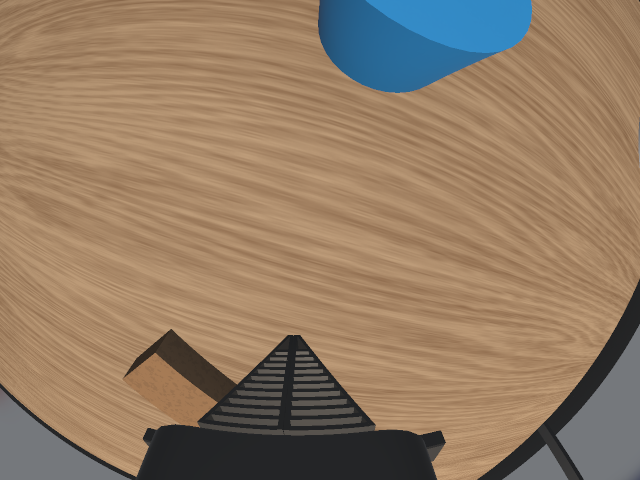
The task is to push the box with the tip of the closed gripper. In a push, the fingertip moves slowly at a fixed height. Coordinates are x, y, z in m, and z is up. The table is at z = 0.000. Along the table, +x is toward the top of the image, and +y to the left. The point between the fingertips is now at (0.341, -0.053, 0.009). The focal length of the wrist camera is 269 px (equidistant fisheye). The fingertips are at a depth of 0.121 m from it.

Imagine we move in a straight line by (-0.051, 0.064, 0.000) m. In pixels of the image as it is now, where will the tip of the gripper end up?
(198, 400)

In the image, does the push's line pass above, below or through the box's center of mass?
Below it

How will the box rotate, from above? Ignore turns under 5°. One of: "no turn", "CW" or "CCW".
CW
